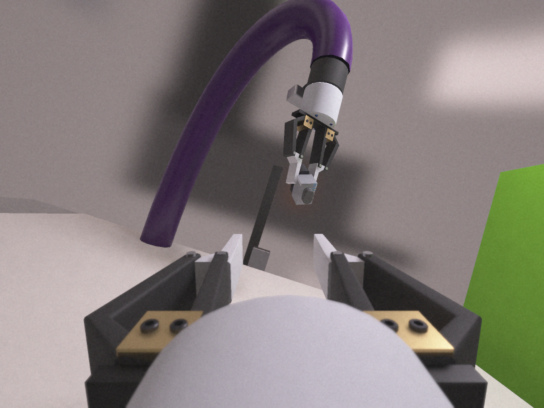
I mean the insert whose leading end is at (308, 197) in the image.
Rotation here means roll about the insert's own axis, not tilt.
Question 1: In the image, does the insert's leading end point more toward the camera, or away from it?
Toward

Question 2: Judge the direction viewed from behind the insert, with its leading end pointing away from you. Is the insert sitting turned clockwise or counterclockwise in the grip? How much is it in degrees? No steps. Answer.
24° clockwise

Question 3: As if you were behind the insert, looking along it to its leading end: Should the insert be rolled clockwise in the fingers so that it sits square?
No

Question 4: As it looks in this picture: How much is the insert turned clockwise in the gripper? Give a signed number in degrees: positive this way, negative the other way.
-24
